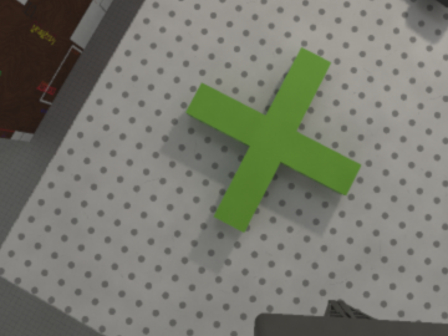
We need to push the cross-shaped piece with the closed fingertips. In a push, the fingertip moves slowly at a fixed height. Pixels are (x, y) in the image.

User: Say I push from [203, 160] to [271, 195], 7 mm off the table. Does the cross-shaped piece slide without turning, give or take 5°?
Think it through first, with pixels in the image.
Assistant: In the image, it goes mostly right.
The center of mass is at [272, 139].
The push's line passes below the center of mass.
Pushing right, below the center of mass, turns it counterclockwise.
Answer: No.
